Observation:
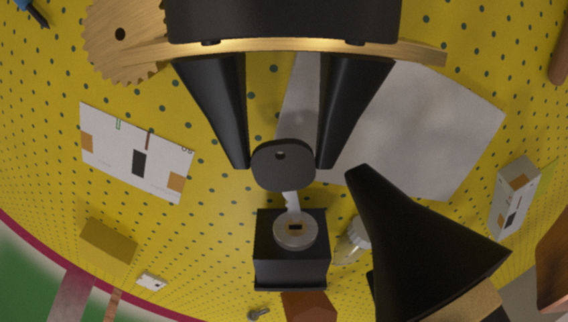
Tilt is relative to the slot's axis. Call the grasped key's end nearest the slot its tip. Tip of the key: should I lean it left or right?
Left.

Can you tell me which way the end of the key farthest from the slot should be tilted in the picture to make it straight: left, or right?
Right

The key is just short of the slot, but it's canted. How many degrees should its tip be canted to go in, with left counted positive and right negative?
+10°

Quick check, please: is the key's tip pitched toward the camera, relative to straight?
No
